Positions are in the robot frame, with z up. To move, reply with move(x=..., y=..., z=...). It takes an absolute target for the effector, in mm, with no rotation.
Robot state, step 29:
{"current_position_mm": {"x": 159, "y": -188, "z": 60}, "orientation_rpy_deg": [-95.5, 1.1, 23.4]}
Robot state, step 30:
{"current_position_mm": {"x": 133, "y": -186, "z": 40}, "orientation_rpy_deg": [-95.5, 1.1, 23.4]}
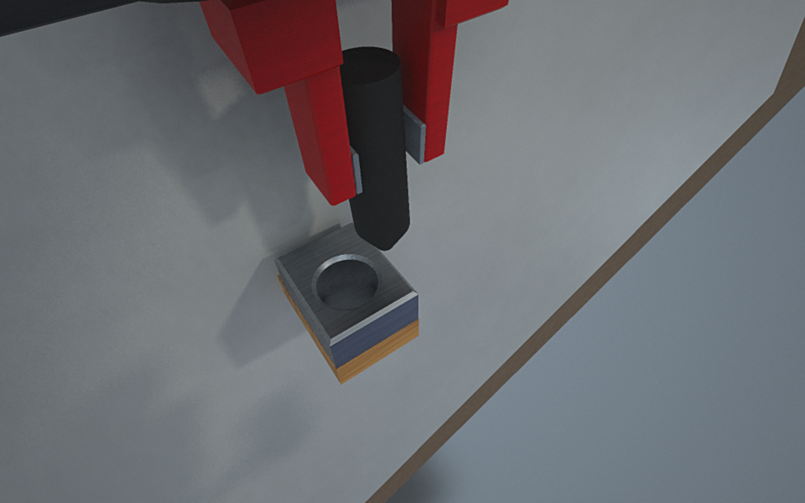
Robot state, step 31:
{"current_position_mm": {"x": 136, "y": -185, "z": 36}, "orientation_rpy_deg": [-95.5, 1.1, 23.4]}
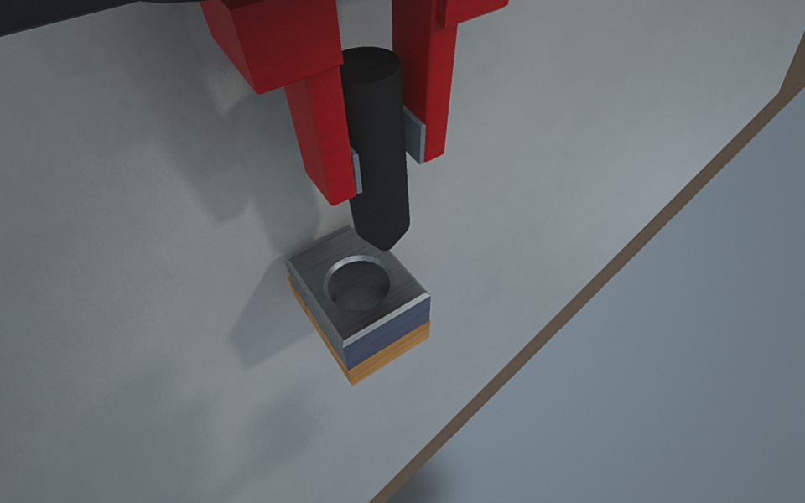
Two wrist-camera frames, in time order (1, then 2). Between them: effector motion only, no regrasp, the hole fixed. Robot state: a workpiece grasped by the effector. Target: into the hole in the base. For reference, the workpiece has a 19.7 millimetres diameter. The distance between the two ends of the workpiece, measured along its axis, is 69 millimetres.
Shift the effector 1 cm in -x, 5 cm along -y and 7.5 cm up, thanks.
move(x=126, y=-235, z=111)
